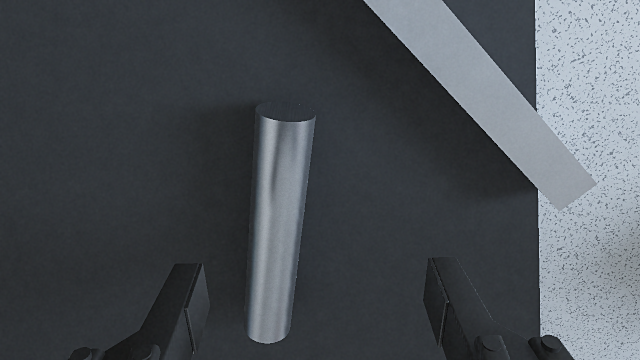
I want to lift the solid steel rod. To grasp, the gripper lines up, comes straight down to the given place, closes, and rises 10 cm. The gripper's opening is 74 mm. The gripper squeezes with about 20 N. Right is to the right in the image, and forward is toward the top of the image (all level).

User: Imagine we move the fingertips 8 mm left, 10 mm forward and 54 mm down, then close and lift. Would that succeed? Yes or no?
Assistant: Yes

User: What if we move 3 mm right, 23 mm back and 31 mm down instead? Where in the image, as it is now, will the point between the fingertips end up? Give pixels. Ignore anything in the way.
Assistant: (322, 275)

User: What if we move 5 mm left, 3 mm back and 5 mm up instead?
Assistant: (302, 298)

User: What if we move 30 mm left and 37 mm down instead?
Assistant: (242, 222)

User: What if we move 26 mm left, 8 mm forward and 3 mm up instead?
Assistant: (236, 269)
